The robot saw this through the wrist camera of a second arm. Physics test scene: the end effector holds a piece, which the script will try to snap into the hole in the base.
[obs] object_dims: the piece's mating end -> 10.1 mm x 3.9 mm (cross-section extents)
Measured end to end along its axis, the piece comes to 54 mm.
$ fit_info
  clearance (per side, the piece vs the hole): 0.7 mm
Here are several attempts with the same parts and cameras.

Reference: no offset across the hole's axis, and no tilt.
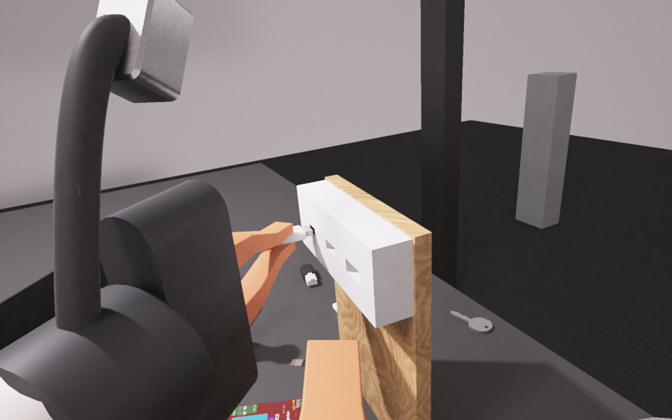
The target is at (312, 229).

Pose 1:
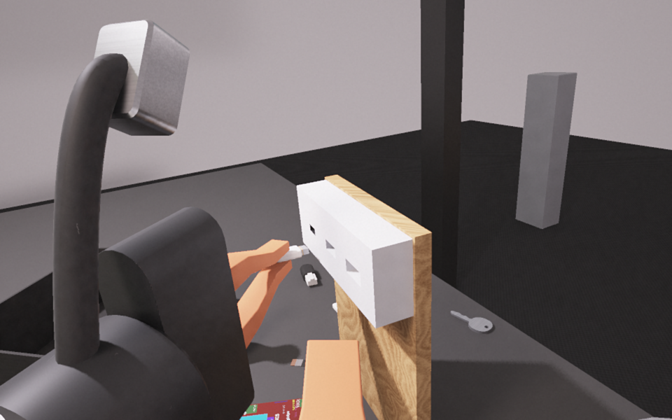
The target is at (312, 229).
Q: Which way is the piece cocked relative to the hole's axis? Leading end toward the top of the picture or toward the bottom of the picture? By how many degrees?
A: 1° down
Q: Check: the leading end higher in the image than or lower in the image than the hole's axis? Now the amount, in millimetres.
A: 12.5 mm lower
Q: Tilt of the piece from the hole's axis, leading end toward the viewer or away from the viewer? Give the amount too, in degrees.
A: 2° toward
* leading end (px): (306, 249)

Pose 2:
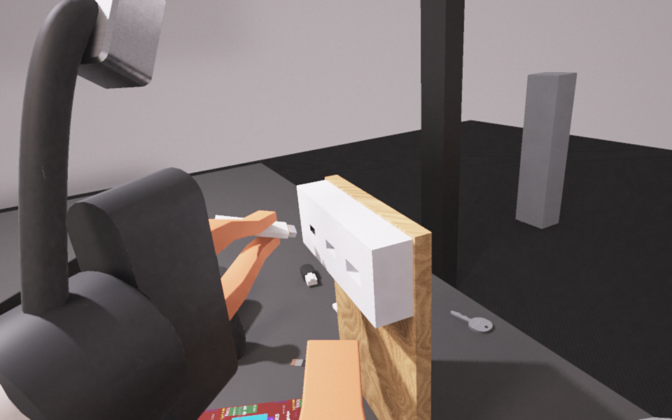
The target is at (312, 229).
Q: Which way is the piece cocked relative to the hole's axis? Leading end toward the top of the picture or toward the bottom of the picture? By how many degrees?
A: 18° down
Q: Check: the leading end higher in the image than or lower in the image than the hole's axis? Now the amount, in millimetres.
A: 1.7 mm higher
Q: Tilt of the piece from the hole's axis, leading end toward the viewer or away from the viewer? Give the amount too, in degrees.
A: 3° away
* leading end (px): (294, 231)
